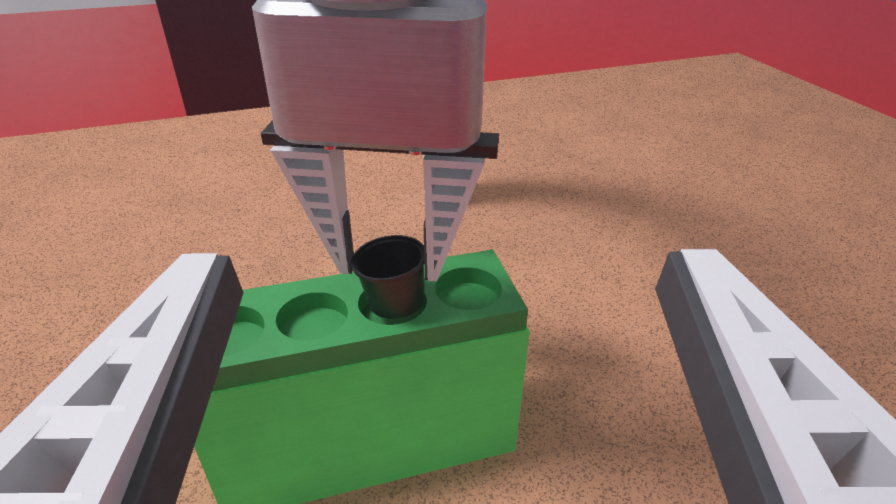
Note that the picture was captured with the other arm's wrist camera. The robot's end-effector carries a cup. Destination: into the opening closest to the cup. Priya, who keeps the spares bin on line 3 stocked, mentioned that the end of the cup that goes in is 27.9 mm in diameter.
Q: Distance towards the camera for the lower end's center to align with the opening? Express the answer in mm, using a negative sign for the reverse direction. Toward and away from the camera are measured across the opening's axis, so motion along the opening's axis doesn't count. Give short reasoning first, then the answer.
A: Lower end at [397, 300], opening at [392, 301]
Gap along the axis ≈ 1.7 mm
Pushed straight in, it lands at [397, 302]
Its miss has a component of 1.9 px nearer to the camera
Scale that way ≈ 1.31 px/mm
Offset = 1.9 / 1.31 = 1.5 mm
Answer: -1.5
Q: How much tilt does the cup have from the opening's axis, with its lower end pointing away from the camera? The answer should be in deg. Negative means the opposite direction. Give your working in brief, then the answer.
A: If it were straight, the cup would be seen about 49° from end-on
It's seen about 51° from end-on
Its back end leans 51 - 49 = 2° further from the camera, so its lower end points nearer to the camera
Answer: -2
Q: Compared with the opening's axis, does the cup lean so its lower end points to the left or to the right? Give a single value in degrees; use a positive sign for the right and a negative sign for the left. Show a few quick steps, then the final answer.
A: Lower end at [397, 300]
20 mm back along its center line: [390, 268]
If it were straight, that would be at [395, 268]
The difference has a component of 4.4 px to the left
At about 2.09 px/mm, that's 4.4 / 2.09 = 2.1 mm
Its back end leans asin(2.1 / 20) = 6° that way, so its lower end points to the right
Answer: 6
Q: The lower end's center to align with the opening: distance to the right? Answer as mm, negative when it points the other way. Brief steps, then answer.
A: Lower end at [397, 300], opening at [392, 301]
Gap along the axis ≈ 1.7 mm
Pushed straight in, it lands at [397, 302]
Its miss has a component of 4.7 px to the right
Scale that way ≈ 2.0 px/mm
Offset = 4.7 / 2.0 = 2.4 mm
Answer: -2.4
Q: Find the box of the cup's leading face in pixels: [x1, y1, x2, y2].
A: [369, 282, 424, 318]
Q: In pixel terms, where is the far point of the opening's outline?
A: [391, 279]
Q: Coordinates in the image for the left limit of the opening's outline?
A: [357, 303]
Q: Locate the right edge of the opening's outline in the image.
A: [426, 298]
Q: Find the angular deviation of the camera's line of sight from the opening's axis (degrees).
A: 49
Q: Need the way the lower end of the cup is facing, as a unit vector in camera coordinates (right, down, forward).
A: [0.10, 0.81, 0.57]
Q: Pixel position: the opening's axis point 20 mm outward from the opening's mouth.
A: [390, 269]
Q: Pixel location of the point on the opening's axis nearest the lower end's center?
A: [392, 298]
